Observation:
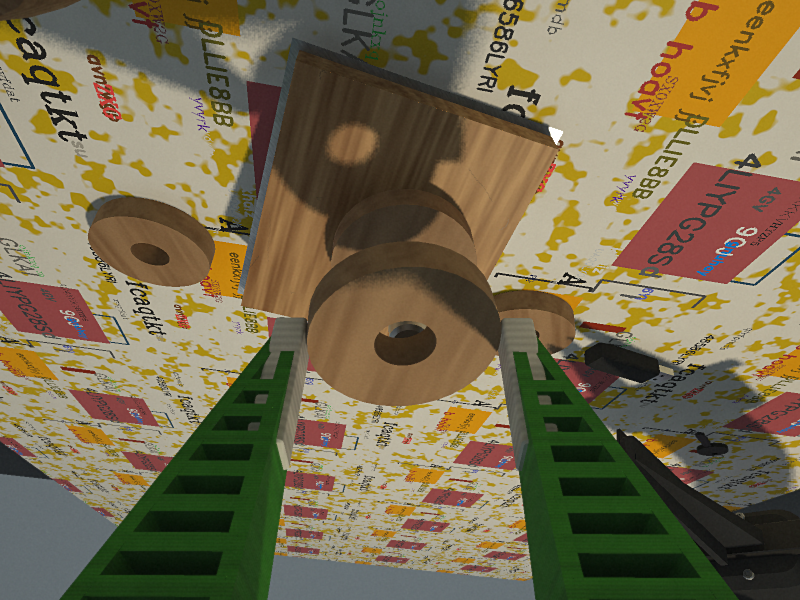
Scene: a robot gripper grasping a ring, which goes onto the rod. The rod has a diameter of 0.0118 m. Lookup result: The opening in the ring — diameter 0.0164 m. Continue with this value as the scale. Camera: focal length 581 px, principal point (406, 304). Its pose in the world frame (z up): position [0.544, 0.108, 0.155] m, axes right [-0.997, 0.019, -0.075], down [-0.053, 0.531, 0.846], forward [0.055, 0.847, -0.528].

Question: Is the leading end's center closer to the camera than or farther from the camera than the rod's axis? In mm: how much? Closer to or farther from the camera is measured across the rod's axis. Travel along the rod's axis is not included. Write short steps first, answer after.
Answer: Leading end at (402, 316), rod at (408, 341)
Gap along the axis ≈ 5.9 mm
Pushed straight on, it lands at (401, 302)
Its miss has a component of 38.8 px closer to the camera
Scale that way ≈ 2.57 px/mm
Offset = 38.8 / 2.57 = 15.1 mm
So: Closer, 15.1 mm

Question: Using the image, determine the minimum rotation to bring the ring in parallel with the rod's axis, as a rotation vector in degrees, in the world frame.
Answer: [1, 3, 1]

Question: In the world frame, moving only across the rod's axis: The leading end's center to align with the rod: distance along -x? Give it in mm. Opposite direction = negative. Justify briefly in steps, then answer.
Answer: Move right ≈ 1.5 mm, along [-0.99, -0.01, -0.12]
Move farther from the camera ≈ 15.1 mm, along [-0.04, 0.95, 0.31]
x: 1.5 × -0.99 + 15.1 × -0.04 = -2.1 mm
So: 2.1

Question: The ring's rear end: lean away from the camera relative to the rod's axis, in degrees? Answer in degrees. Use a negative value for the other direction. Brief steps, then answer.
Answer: Leading end at (402, 316)
10 mm back along its center line: (405, 342)
If it were straight, that would be at (403, 341)
The difference has a component of 0.7 px farther from the camera
At about 2.77 px/mm, that's 0.7 / 2.77 = 0.3 mm
Its rear end leans asin(0.3 / 10) = 2° that way, so its leading end points closer to the camera
So: 2

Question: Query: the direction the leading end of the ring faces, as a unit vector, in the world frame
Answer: [0.17, 0.29, -0.94]

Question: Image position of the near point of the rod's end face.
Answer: (408, 329)

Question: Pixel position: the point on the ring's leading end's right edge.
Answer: (493, 308)

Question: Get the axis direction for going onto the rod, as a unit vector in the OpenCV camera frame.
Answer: [-0.04, -0.64, 0.77]

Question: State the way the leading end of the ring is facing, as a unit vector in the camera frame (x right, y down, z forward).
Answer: [-0.09, -0.66, 0.75]
